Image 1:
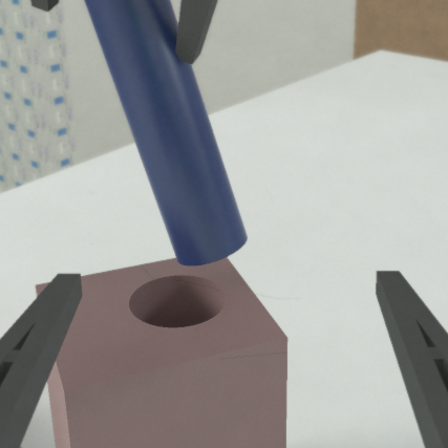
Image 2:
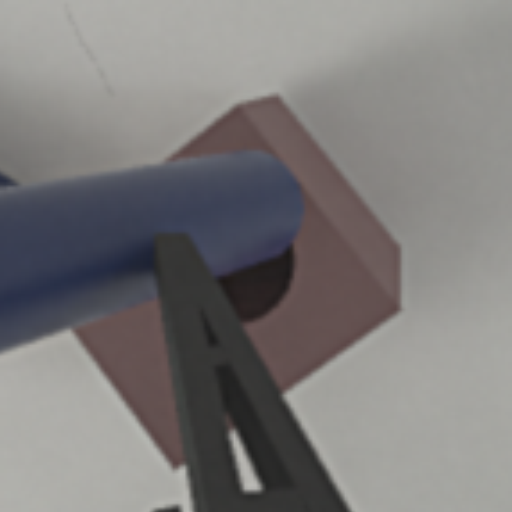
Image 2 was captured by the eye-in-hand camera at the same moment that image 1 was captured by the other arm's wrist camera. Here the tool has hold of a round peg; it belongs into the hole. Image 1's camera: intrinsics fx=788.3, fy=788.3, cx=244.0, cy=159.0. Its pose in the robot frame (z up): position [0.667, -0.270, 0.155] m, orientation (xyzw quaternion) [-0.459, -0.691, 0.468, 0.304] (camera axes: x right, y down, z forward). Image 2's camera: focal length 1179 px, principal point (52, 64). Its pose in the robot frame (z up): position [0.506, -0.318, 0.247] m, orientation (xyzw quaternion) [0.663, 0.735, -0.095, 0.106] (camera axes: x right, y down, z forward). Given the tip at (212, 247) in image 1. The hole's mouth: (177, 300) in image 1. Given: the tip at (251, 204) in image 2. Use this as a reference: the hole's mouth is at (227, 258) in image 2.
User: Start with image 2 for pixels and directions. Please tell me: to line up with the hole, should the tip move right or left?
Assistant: Left

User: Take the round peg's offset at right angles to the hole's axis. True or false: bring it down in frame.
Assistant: True

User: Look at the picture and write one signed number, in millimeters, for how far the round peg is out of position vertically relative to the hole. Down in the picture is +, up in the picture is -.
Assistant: -9.6 mm
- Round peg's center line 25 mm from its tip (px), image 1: (176, 142)
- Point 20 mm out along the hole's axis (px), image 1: (173, 216)
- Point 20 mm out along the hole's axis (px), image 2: (207, 281)
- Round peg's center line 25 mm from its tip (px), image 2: (172, 224)
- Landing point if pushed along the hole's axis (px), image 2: (257, 198)
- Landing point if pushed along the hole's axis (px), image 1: (213, 281)
